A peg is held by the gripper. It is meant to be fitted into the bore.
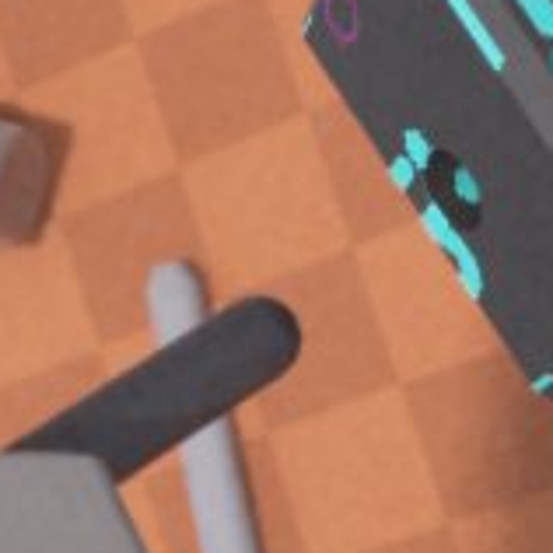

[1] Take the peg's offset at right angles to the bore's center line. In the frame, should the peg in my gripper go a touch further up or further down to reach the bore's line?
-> up
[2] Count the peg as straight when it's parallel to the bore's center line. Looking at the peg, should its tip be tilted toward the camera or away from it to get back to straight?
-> toward
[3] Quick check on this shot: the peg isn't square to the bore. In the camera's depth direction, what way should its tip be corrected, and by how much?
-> Toward the camera, 8°
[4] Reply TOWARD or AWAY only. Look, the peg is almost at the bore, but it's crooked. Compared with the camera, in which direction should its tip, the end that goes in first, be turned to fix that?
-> TOWARD
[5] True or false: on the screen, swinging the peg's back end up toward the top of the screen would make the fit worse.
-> False
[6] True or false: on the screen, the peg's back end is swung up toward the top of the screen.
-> False
